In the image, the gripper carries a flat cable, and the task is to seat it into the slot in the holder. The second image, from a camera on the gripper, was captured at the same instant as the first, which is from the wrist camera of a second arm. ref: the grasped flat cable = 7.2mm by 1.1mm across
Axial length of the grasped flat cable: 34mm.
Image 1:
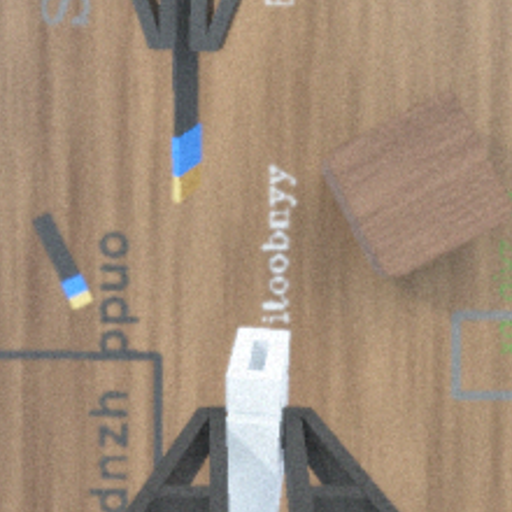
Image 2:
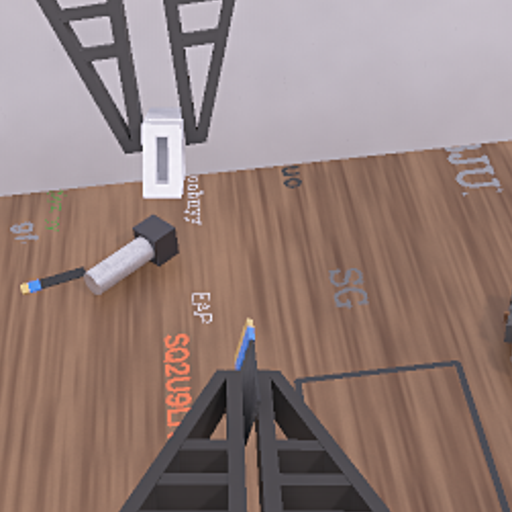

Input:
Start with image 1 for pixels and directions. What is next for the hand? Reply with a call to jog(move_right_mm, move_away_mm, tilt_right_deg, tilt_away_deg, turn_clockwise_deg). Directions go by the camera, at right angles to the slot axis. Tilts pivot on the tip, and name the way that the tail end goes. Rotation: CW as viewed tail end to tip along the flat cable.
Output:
jog(10.2, -31.0, 0, 0, -17)
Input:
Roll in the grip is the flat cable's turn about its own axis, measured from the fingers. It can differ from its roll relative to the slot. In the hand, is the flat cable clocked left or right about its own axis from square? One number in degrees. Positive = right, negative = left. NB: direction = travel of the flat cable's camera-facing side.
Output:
-16
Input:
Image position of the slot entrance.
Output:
[259, 353]
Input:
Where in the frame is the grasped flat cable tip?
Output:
[187, 193]
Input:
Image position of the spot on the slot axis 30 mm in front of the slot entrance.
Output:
[264, 135]
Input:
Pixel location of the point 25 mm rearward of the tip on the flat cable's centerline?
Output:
[185, 29]
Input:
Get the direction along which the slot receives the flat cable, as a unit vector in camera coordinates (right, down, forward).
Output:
[0.00, 0.90, 0.45]
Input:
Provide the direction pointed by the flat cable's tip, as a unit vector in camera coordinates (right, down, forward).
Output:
[0.00, 0.89, 0.45]
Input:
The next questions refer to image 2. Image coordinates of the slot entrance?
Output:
[161, 161]
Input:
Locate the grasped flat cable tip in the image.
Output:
[243, 337]
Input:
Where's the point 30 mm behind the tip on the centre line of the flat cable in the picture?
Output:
[250, 410]
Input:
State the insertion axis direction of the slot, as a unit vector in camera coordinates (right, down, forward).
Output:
[-0.03, -0.26, 0.97]
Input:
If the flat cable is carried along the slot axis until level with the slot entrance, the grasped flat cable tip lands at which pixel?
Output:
[242, 319]
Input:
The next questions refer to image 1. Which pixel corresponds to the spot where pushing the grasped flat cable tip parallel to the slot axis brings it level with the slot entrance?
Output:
[188, 252]
